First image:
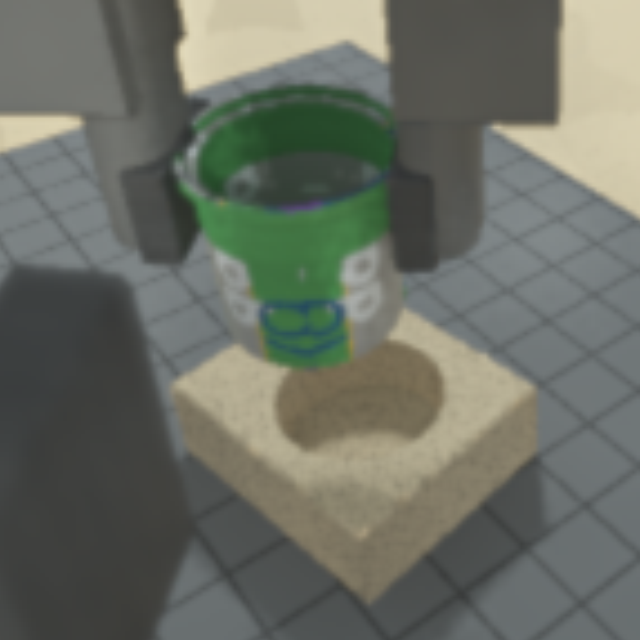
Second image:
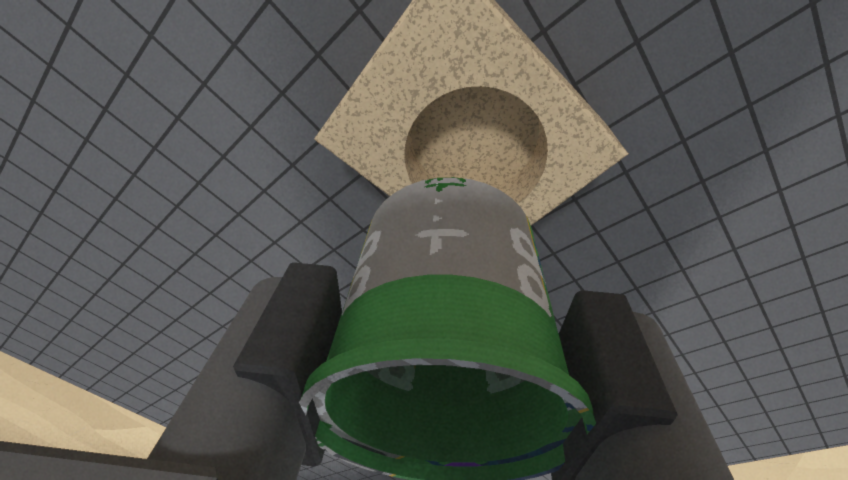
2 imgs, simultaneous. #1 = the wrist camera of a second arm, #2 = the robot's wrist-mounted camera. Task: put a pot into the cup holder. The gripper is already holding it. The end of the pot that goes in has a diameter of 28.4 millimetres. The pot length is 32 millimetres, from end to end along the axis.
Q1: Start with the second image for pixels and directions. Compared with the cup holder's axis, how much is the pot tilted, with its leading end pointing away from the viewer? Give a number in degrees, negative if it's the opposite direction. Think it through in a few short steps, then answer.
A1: Leading end at (449, 246)
30 mm back along its center line: (443, 421)
If it were straight, that would be at (438, 413)
The difference has a component of 8.2 px away from the viewer
At about 4.36 px/mm, that's 8.2 / 4.36 = 1.9 mm
Its rear end leans asin(1.9 / 30) = 4° that way, so its leading end points toward the viewer
Answer: -4
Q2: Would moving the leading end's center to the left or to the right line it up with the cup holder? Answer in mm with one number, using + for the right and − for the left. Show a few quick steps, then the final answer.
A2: Leading end at (449, 246), cup holder at (474, 159)
Gap along the axis ≈ 25.0 mm
Pushed straight in, it lands at (453, 177)
Its miss has a component of 20.1 px to the left
Scale that way ≈ 4.53 px/mm
Offset = 20.1 / 4.53 = 4.4 mm
Answer: 4.4
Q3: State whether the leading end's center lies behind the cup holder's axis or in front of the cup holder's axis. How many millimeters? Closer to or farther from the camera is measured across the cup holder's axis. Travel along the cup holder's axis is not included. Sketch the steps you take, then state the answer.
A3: The second image: leading end at (449, 246), cup holder at (474, 159)
The first image: leading end at (316, 304), cup holder at (360, 394)
Let g be the gap along the axis, d the offset away from the second image's camera, and s the offset to the right in the second image
s ≈ -4.4 mm
In the second image it looks 14.7 mm out along the axis: 0.44 g + 0.9 d + 0.05 s = 14.7
In the first image it looks 15.4 mm out along the axis: 0.72 g - 0.69 d - 0.12 s = 15.4
Solving: g = 24.9 mm, d = 4.4 mm
Answer: behind, 4.4 mm
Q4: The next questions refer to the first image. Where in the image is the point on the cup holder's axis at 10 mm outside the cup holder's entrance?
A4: (355, 353)
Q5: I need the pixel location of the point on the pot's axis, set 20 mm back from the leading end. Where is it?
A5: (302, 206)
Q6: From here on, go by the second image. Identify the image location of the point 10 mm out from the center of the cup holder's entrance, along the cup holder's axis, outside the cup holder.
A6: (474, 182)
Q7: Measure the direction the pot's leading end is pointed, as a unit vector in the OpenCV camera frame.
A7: [0.07, -0.67, 0.74]
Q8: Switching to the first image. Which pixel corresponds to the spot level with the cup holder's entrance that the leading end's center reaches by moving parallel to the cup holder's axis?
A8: (333, 413)
